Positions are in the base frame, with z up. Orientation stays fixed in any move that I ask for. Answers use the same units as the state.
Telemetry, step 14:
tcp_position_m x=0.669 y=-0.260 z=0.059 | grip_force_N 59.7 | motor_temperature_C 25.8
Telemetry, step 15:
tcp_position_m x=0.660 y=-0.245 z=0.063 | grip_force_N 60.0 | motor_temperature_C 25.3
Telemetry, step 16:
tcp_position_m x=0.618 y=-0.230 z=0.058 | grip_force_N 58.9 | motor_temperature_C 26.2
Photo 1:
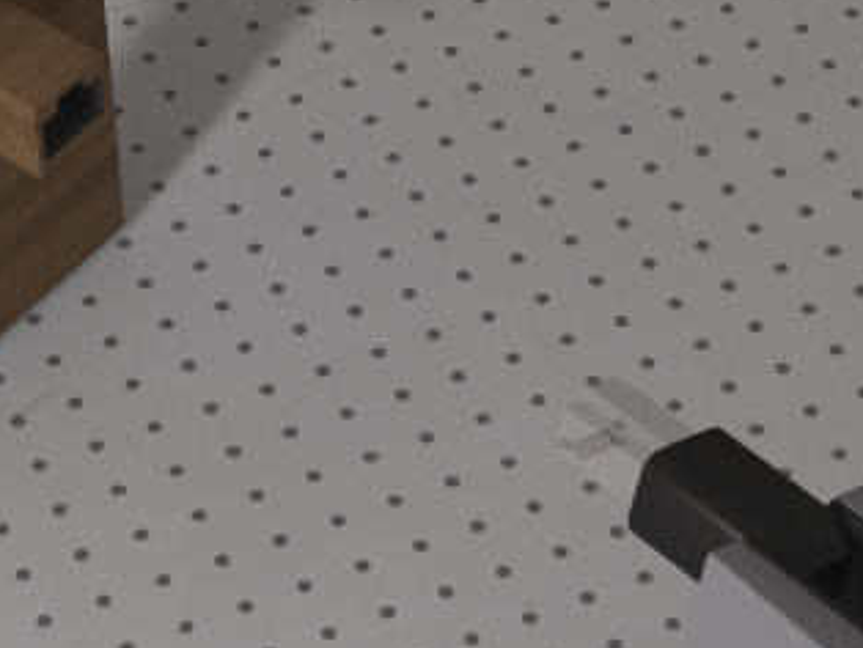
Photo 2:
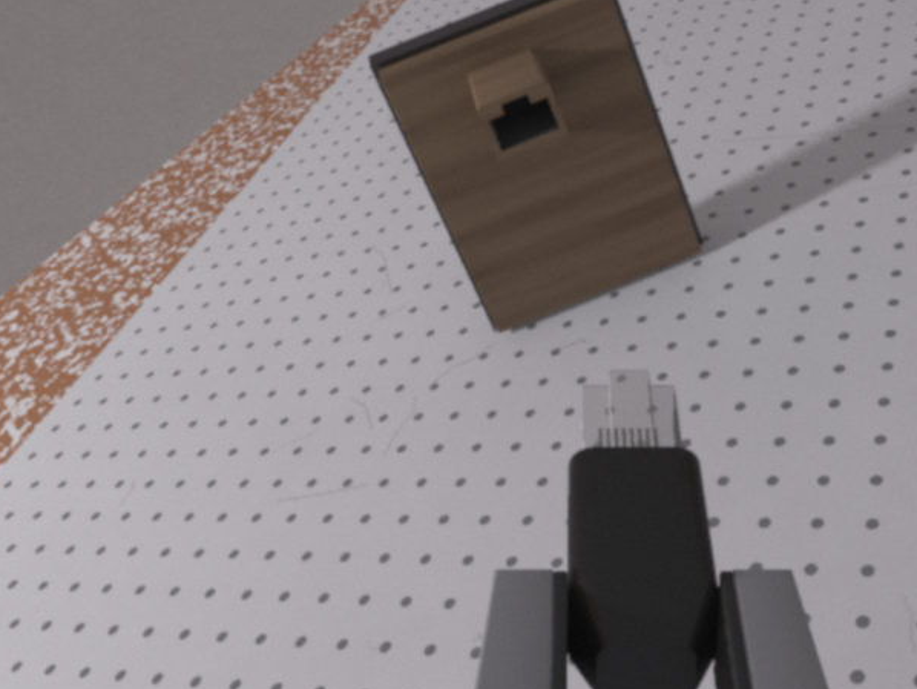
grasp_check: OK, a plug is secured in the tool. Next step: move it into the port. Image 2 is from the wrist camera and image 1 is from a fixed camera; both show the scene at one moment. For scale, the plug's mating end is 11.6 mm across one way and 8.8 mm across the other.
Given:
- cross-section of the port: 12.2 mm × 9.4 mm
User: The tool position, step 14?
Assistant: x=0.669 y=-0.260 z=0.059
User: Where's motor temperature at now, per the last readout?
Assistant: 26.2 C
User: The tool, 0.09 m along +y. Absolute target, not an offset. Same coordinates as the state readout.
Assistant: x=0.618 y=-0.140 z=0.058
